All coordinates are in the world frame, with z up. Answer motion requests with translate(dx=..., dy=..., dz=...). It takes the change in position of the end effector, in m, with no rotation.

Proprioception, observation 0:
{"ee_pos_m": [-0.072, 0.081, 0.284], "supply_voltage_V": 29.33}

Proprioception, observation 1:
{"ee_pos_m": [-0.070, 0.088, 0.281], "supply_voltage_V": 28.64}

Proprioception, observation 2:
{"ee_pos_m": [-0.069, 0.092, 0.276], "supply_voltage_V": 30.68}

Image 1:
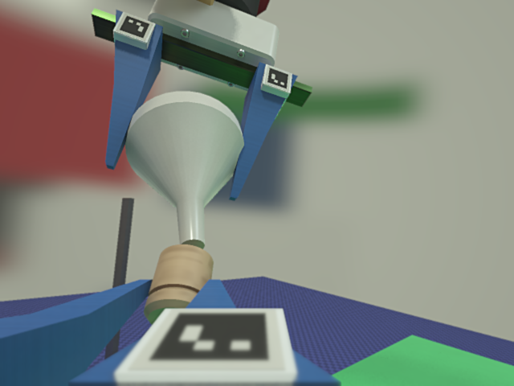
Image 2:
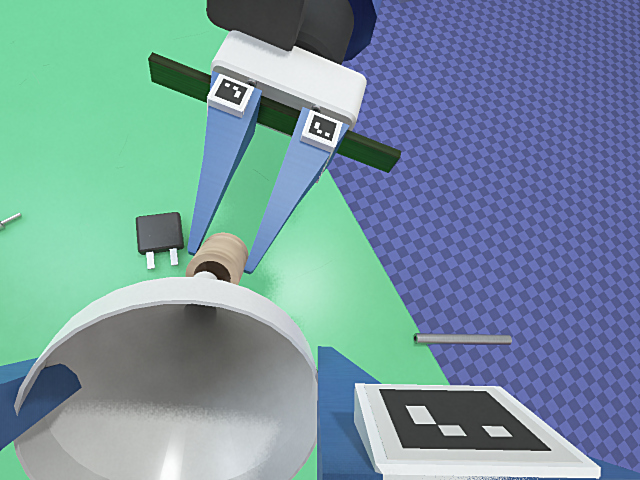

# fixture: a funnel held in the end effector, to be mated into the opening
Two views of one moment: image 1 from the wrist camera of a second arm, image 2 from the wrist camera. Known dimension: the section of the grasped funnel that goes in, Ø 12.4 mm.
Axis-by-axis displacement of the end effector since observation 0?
[0.003, 0.011, -0.008]
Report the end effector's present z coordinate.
0.276 m
